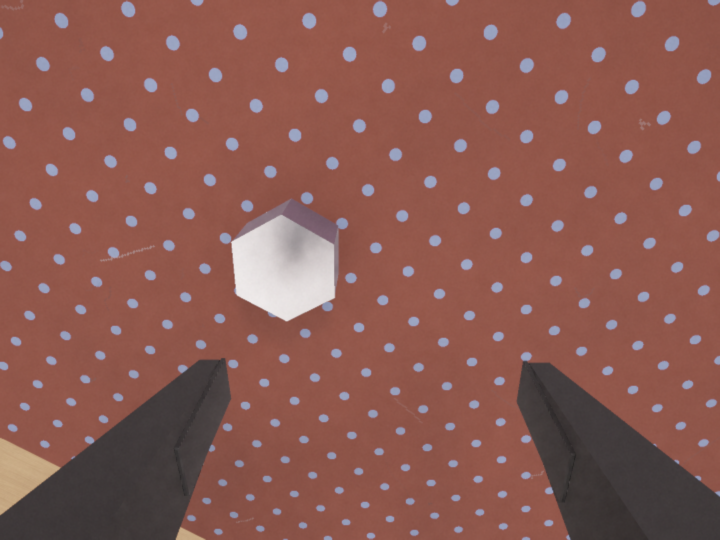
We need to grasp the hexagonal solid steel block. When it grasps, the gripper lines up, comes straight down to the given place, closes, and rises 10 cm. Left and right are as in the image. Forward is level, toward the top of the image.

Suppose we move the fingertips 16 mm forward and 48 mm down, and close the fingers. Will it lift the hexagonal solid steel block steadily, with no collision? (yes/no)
no

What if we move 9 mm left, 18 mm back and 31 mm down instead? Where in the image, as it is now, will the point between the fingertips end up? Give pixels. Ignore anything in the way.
[345, 368]

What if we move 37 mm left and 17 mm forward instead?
[228, 321]
